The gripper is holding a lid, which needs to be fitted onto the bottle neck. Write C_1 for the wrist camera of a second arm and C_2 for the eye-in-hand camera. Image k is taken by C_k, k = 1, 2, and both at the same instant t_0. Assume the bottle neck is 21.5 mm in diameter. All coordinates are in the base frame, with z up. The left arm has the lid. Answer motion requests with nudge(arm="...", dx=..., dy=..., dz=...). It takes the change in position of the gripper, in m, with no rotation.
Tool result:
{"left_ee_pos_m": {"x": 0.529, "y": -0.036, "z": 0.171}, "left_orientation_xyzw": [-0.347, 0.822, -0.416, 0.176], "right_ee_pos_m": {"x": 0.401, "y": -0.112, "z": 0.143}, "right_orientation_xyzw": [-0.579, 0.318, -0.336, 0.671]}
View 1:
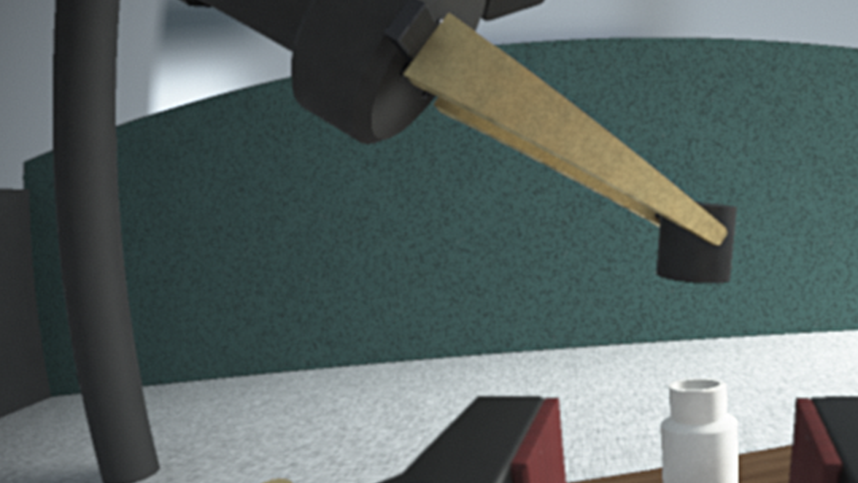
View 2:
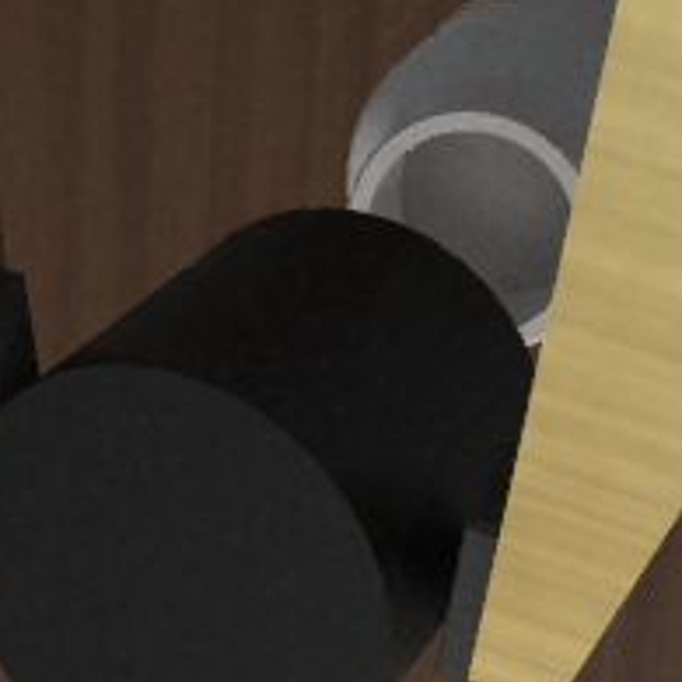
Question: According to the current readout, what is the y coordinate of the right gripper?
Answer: -0.112 m
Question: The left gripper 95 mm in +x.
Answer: nudge(arm="left", dx=0.095, dy=0.000, dz=0.000)
